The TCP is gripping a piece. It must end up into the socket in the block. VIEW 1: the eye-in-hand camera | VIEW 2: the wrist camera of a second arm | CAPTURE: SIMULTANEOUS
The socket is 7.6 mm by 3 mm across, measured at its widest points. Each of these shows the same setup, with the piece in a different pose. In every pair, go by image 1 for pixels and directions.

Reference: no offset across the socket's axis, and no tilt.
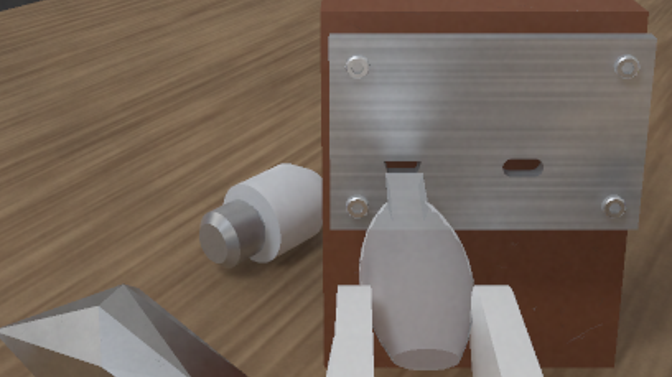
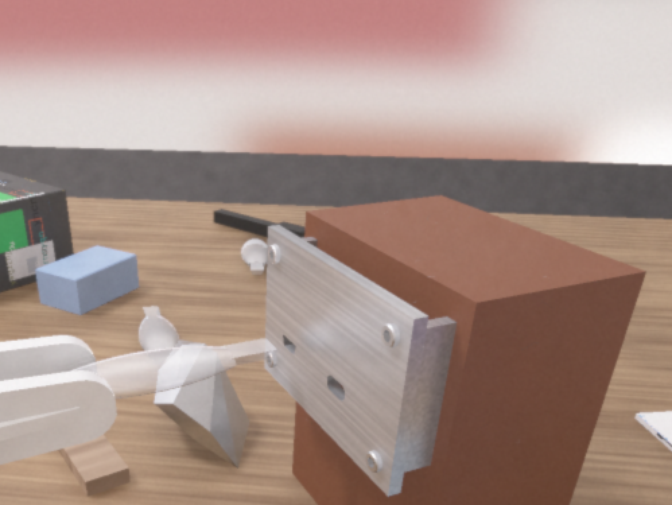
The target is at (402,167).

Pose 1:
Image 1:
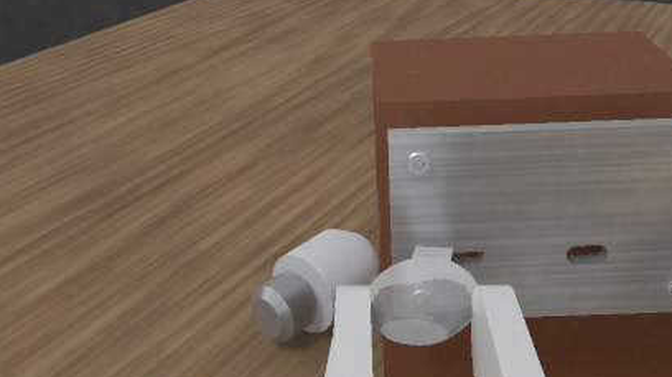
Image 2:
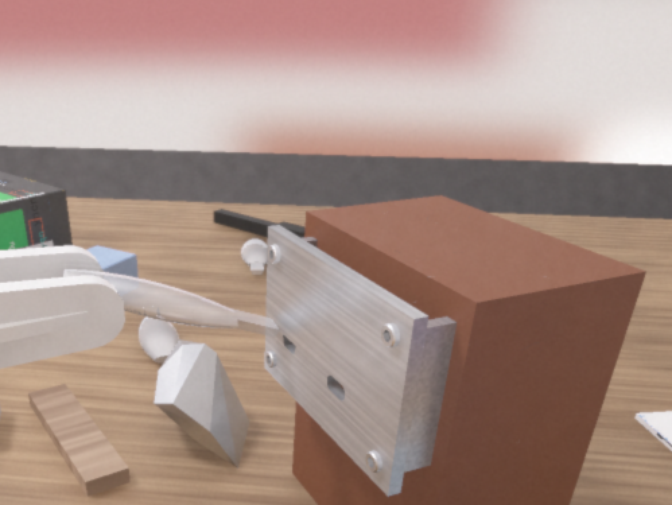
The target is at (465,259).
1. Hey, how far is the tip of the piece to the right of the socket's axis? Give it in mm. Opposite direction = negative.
-5.8

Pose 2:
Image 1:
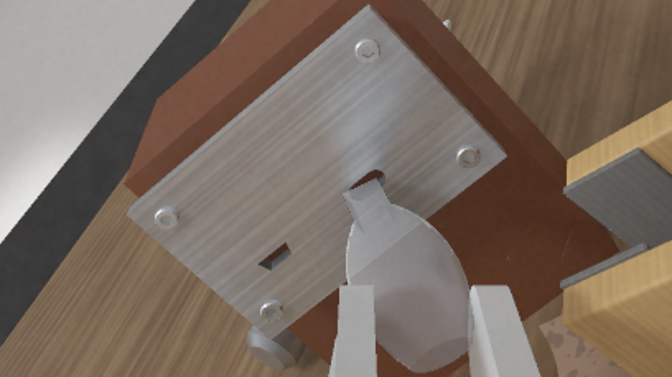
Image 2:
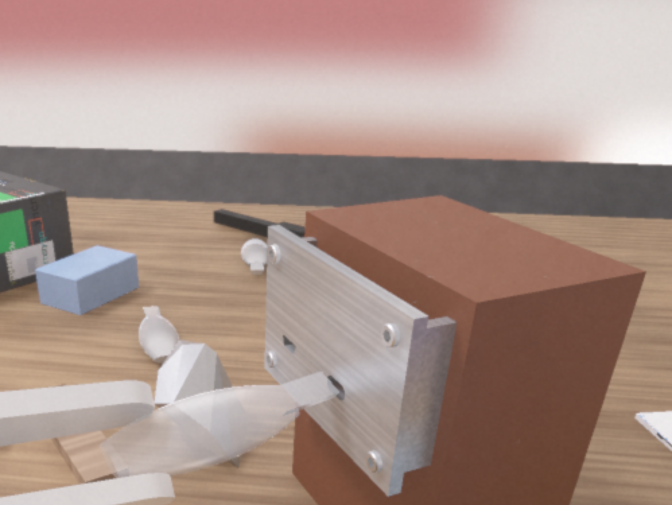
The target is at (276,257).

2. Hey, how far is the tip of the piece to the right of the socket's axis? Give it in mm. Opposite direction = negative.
17.1

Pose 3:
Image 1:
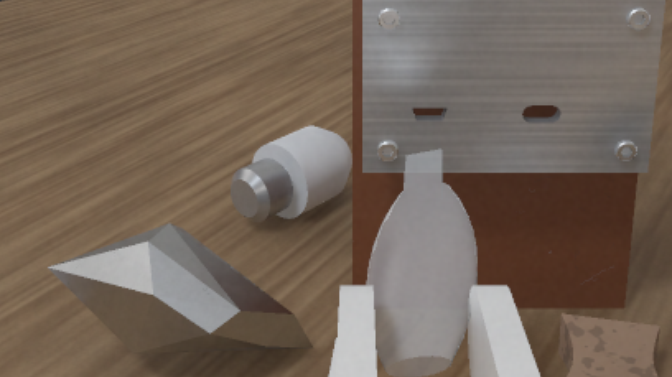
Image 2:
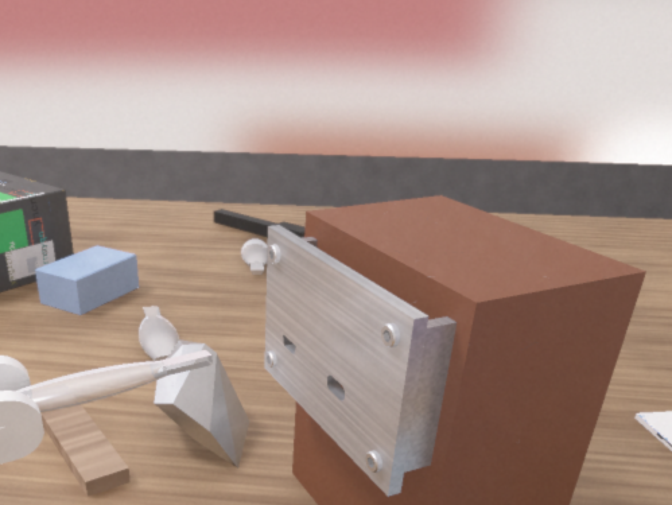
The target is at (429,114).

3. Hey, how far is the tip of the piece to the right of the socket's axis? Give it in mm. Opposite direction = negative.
-2.5

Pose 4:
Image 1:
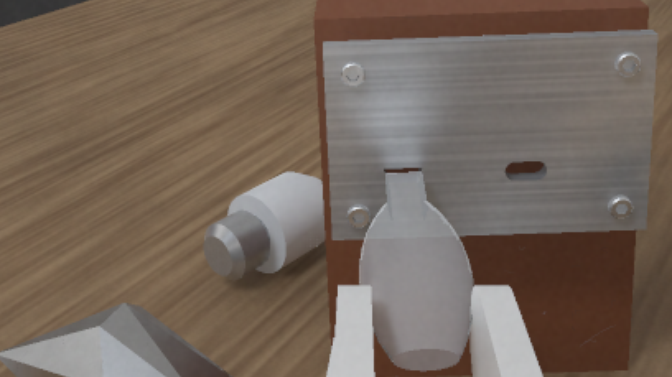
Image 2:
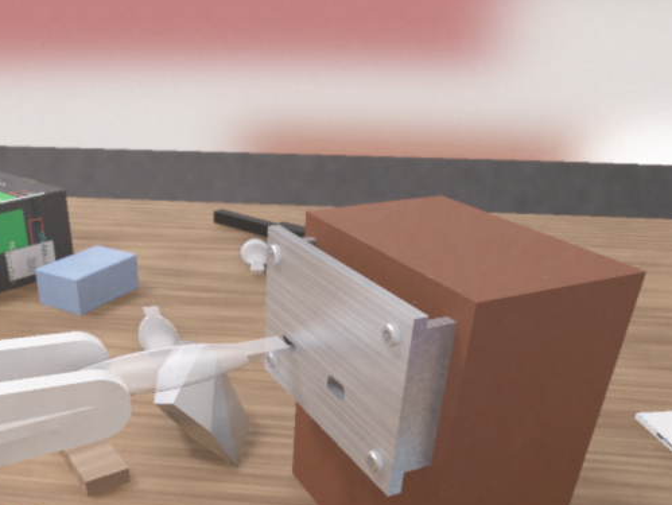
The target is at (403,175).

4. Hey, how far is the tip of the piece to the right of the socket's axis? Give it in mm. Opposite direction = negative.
0.0

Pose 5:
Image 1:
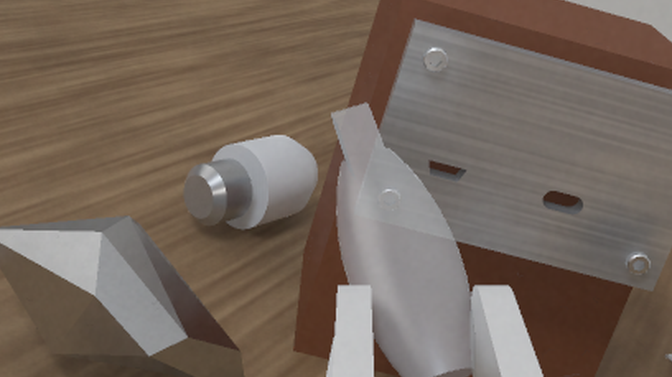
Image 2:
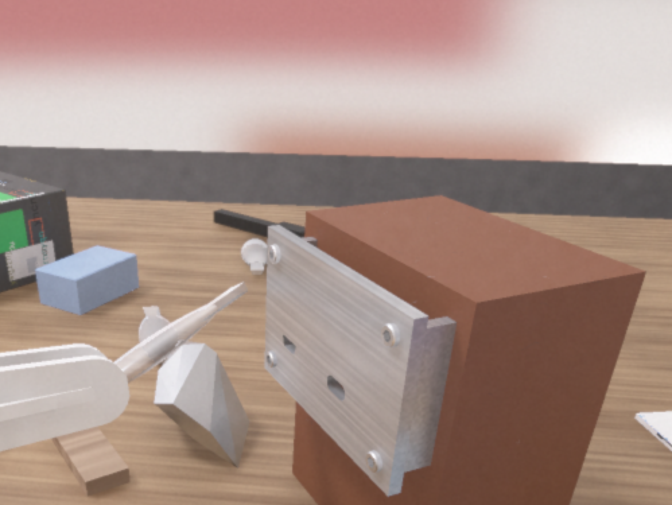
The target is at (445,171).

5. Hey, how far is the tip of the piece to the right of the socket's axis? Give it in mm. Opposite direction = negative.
-16.6
